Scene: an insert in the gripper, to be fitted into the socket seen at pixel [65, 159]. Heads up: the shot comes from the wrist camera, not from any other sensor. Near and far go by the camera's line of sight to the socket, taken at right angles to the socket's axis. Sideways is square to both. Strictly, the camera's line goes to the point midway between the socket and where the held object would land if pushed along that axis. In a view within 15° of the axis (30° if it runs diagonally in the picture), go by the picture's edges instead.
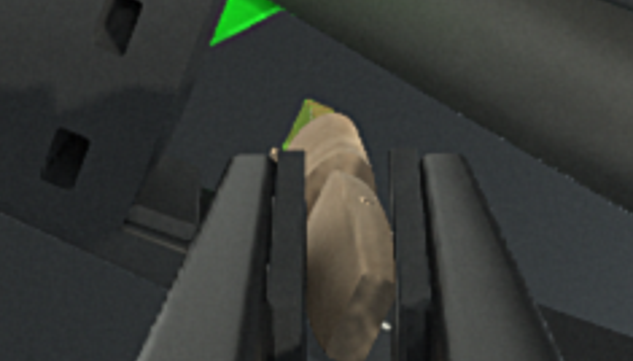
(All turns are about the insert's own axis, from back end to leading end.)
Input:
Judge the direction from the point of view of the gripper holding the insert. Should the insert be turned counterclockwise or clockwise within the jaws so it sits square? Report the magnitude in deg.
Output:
25 degrees counterclockwise
